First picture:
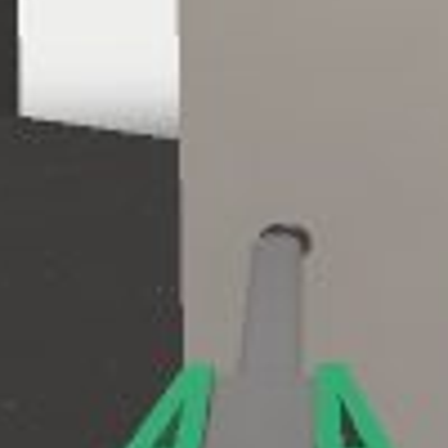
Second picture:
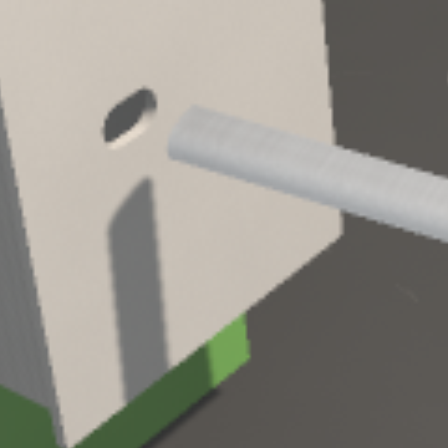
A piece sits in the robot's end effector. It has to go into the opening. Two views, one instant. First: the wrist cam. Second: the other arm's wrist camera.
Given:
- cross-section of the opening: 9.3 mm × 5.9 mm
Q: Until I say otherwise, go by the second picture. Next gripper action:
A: Tilt the piece's rear end 4 degrees toward the bottom of the picture and 15 degrees toward the viewer, pivoting on its tip. Move the piece 0.7 mm toward the bottom of the picture. Then guide it straight in.
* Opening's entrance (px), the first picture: (285, 242)
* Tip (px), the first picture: (276, 249)
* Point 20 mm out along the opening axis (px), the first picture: (252, 268)
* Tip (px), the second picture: (182, 131)
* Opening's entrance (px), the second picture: (130, 118)
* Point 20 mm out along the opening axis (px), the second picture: (257, 167)
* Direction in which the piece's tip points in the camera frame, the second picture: [-0.93, -0.28, 0.25]
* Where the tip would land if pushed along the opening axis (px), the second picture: (133, 112)
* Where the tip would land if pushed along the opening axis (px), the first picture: (288, 239)
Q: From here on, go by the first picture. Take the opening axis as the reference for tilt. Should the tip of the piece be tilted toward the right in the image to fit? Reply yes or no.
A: yes
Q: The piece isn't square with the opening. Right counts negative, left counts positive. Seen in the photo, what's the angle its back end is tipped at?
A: -14°
